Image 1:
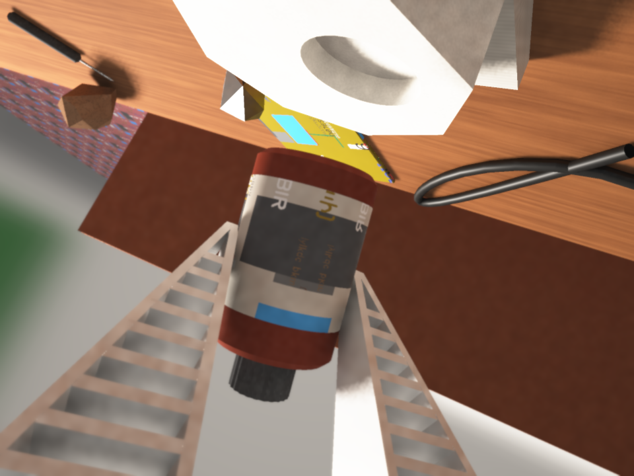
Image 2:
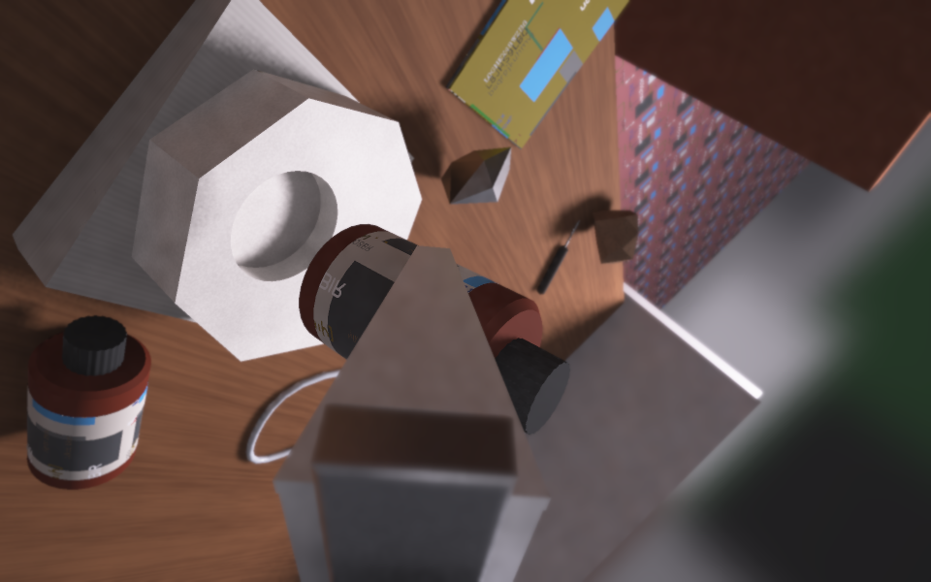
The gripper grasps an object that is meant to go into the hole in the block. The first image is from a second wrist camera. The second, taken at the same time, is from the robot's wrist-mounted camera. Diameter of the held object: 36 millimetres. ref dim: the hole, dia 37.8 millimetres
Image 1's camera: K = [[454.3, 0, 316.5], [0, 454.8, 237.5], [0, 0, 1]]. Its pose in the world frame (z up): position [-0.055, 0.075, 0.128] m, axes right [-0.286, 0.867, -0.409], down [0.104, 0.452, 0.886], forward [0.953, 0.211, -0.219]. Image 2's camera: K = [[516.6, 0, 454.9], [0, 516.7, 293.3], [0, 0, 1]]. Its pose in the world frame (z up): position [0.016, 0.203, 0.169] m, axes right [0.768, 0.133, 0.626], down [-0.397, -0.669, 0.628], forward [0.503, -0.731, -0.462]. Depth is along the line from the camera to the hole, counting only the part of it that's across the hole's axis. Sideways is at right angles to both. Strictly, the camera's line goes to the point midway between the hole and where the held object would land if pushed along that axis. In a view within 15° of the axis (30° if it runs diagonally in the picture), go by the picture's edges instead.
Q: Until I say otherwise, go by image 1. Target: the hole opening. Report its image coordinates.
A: (359, 74)
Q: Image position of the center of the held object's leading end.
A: (319, 165)
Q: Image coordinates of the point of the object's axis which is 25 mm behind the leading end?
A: (297, 248)
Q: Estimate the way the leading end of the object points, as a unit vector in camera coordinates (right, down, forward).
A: [0.26, -0.96, 0.00]
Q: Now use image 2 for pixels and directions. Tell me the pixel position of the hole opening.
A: (288, 228)
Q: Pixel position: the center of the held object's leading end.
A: (347, 281)
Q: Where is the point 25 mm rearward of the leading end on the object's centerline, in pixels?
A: (410, 318)
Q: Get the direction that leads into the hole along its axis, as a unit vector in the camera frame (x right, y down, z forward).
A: [-0.73, -0.50, 0.47]
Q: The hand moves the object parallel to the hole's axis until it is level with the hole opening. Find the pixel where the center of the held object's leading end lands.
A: (286, 234)
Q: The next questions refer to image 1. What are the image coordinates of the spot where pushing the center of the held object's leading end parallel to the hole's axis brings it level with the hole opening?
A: (354, 70)
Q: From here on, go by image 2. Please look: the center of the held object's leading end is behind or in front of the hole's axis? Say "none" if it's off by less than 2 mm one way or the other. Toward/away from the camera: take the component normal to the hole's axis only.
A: none
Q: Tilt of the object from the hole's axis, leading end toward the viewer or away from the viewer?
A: away
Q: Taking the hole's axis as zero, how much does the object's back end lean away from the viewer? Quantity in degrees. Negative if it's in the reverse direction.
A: -3
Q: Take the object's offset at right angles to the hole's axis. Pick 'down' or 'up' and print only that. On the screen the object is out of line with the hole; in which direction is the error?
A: down
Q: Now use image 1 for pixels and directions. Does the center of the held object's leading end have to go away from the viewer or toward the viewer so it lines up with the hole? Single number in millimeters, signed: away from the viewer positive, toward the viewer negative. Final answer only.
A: +1.3
